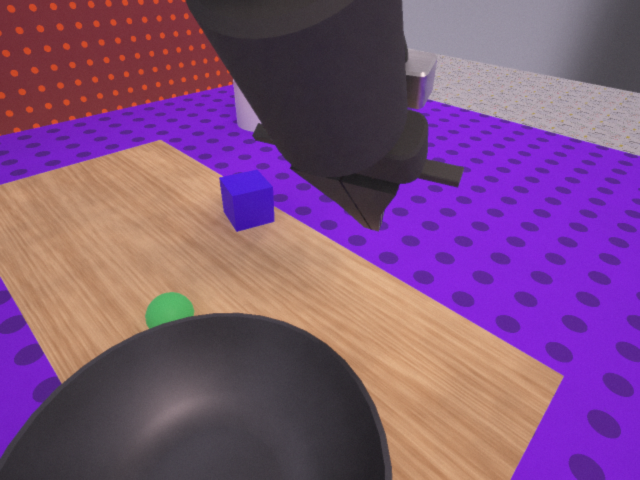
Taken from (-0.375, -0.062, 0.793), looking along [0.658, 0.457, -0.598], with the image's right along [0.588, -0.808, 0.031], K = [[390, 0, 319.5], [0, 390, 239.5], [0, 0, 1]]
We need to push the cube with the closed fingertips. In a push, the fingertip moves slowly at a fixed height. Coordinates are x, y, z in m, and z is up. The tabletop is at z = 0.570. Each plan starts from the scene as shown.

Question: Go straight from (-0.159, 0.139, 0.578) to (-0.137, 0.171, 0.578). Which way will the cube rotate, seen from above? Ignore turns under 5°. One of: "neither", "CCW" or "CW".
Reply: CCW

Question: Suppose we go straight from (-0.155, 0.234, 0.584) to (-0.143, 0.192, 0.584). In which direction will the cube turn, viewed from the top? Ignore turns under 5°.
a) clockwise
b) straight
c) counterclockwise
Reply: c

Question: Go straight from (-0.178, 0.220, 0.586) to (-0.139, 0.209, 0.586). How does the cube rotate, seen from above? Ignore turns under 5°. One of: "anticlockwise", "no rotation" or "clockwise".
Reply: clockwise

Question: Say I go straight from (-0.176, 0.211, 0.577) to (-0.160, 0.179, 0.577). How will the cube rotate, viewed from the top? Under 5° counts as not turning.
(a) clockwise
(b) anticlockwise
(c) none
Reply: b

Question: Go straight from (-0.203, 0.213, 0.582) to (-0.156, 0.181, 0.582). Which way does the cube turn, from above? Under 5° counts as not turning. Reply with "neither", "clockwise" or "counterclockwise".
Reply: counterclockwise

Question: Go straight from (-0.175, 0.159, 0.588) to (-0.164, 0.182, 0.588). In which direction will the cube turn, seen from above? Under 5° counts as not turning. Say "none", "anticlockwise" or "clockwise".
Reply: clockwise
